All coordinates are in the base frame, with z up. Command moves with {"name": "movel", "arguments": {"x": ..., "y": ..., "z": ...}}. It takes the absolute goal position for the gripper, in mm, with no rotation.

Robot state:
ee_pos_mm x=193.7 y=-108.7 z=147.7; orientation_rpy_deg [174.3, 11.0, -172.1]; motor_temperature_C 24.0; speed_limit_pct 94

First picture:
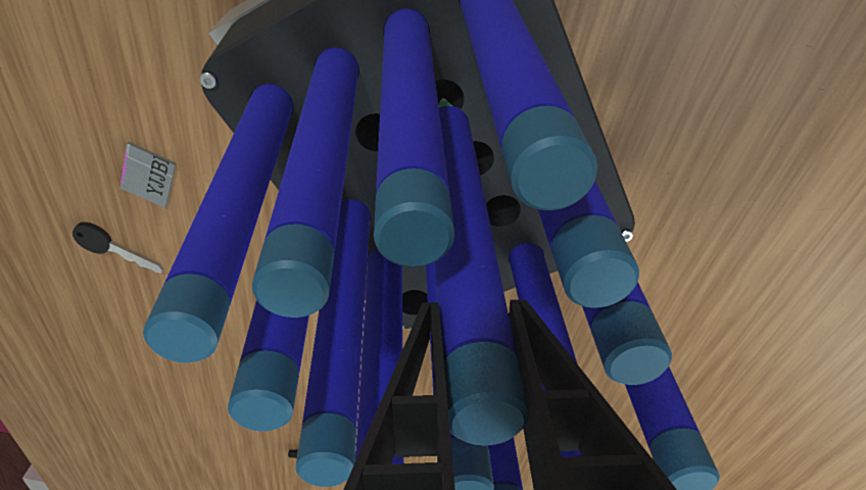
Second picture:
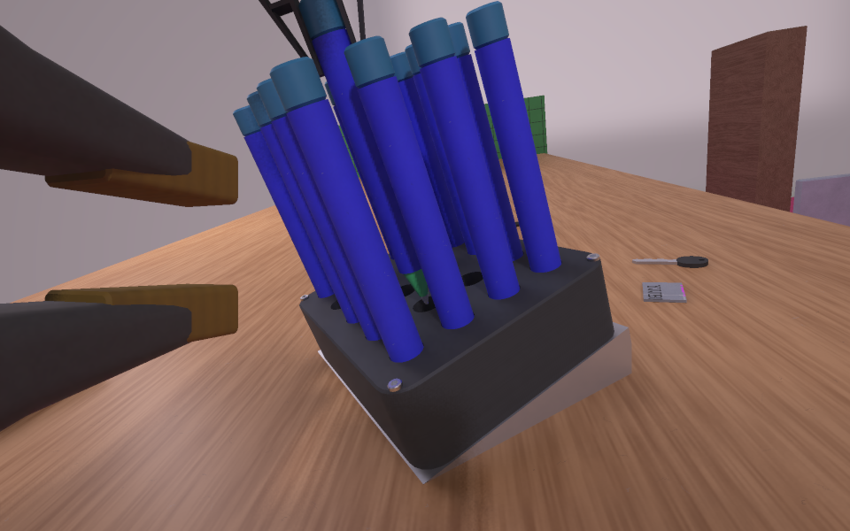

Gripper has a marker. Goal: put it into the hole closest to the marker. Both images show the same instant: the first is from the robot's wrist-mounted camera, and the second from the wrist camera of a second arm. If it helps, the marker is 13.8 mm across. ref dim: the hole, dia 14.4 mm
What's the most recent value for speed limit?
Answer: 94%
